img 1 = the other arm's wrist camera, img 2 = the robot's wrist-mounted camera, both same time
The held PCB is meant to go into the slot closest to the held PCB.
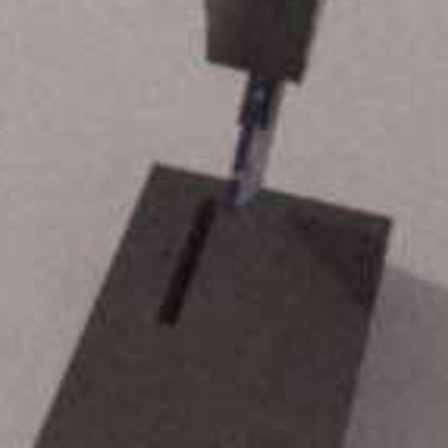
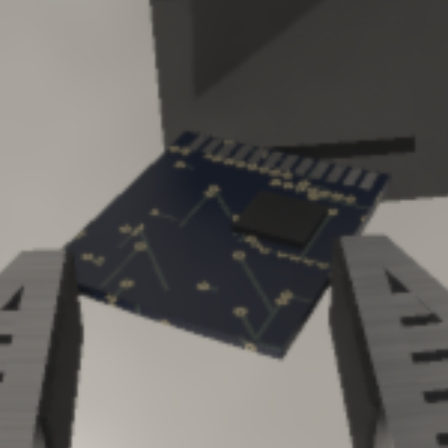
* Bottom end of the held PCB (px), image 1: (242, 198)
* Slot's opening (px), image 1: (189, 258)
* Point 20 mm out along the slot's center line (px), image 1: (209, 127)
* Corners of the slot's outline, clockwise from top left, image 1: (202, 195), (221, 199), (175, 327), (154, 321)
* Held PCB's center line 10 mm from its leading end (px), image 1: (260, 120)
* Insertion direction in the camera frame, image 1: [-0.03, 0.86, 0.51]
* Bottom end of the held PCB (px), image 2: (284, 157)
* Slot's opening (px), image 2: (310, 152)
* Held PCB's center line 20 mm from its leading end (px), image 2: (208, 249)
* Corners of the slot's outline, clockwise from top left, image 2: (203, 151), (415, 136), (414, 152), (204, 167)
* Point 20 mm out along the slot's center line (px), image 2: (325, 246)
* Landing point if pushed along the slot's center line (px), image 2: (280, 122)
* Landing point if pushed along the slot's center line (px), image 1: (233, 250)
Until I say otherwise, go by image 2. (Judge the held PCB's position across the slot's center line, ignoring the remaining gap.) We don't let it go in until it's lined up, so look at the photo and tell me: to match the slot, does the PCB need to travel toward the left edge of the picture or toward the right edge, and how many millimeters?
Toward the right edge, 3.2 mm
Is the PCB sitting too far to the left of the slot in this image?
Yes
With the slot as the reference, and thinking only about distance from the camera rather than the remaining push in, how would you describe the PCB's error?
Closer to the camera than the target
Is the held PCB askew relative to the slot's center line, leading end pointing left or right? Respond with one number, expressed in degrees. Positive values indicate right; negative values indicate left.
26
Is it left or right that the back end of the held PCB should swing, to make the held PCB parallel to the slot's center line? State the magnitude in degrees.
26 deg right
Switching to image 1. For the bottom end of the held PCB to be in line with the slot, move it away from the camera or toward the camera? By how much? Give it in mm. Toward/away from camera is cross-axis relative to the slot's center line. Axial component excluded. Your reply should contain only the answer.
3.2 mm toward
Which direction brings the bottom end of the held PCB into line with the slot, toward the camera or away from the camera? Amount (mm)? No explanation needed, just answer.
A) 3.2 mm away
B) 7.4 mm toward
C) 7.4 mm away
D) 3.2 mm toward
D
